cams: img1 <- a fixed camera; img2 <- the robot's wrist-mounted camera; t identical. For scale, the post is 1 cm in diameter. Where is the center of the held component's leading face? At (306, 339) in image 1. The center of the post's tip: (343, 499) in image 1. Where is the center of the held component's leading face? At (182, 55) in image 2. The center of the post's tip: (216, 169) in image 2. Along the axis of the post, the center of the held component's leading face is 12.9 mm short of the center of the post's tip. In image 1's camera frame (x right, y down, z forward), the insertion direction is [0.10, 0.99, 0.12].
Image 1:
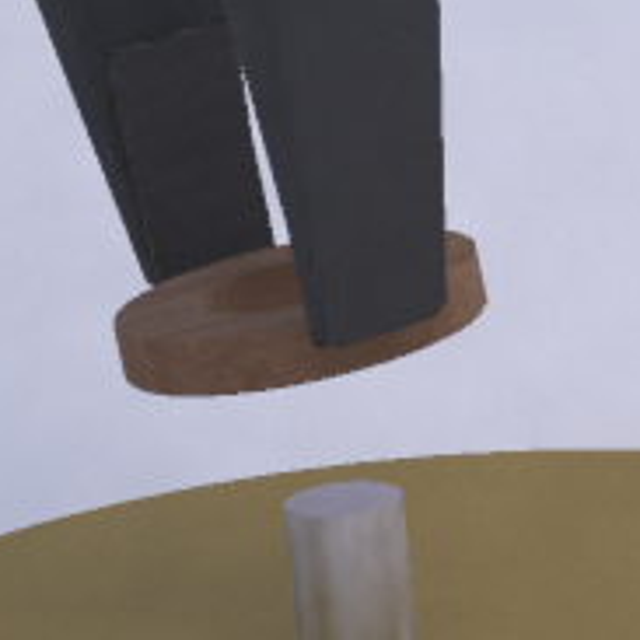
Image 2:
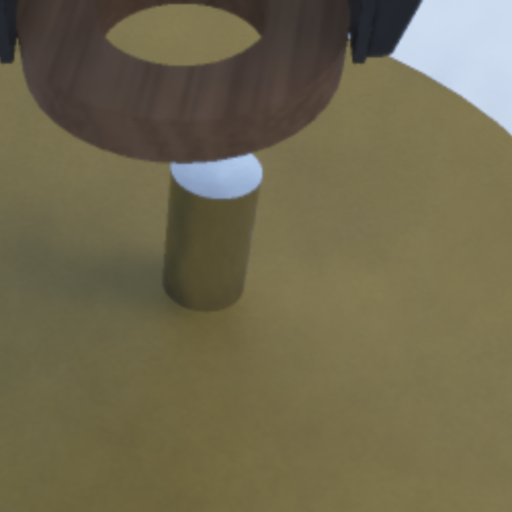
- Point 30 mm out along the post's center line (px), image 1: (307, 152)
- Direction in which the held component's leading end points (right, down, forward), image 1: [0.21, 0.97, 0.09]
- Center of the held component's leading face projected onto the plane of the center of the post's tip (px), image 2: (174, 165)
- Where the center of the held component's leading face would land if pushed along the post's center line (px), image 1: (321, 486)
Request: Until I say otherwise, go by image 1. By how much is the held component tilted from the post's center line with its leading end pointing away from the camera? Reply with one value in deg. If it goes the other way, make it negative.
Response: -2
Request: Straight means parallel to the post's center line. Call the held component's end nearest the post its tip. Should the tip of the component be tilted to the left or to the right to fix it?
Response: The tip should be tilted to the left.
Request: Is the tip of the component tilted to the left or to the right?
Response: The tip is tilted to the right.
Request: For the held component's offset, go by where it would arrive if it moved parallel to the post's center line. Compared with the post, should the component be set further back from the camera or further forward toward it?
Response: Further forward
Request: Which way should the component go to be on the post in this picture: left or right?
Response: right
